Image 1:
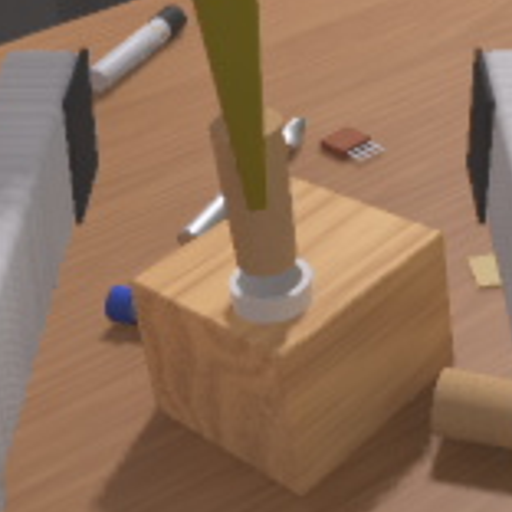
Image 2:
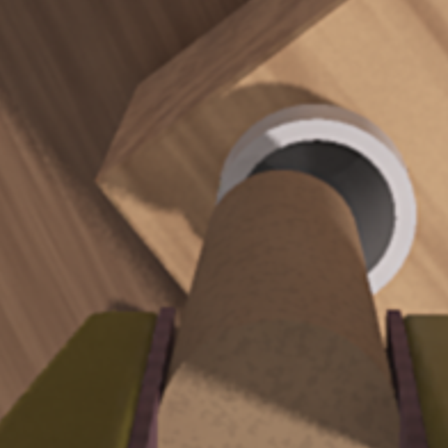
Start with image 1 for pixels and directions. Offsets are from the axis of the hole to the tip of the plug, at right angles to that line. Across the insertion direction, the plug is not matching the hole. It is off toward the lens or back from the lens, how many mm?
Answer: Toward the lens, 3.8 mm.
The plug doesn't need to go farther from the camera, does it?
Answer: Yes, it does.
